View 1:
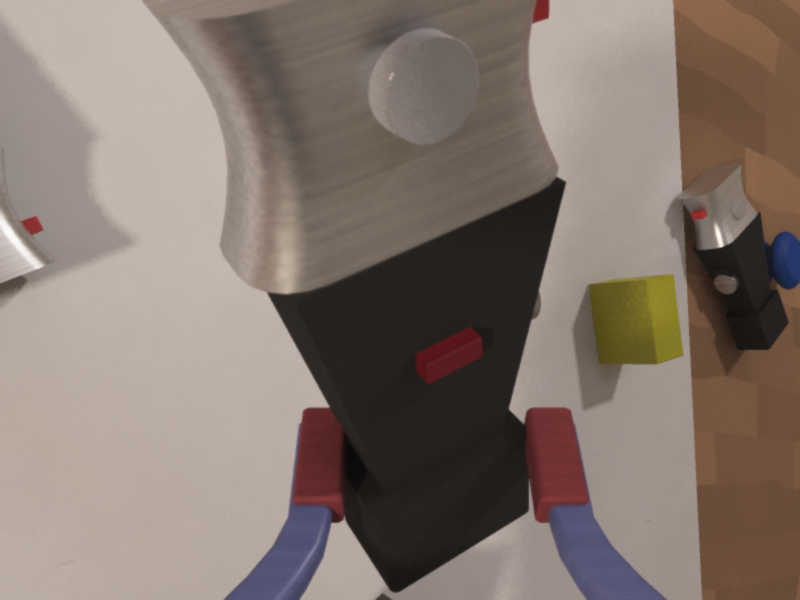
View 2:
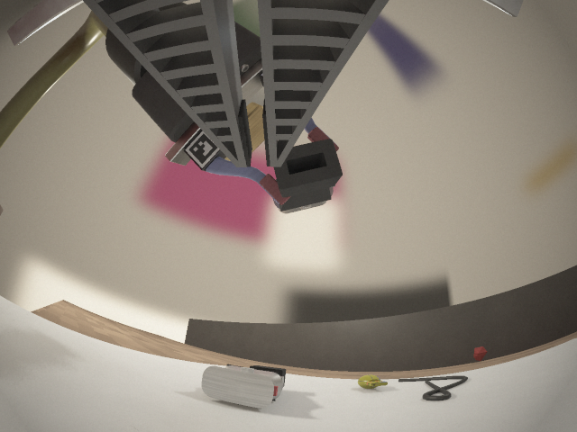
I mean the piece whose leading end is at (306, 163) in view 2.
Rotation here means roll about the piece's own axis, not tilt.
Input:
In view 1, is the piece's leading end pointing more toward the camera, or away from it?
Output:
away
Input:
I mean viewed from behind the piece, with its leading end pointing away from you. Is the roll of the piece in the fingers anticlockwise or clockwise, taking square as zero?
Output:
anticlockwise
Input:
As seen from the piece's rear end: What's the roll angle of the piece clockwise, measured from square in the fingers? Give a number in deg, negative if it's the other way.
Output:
-31
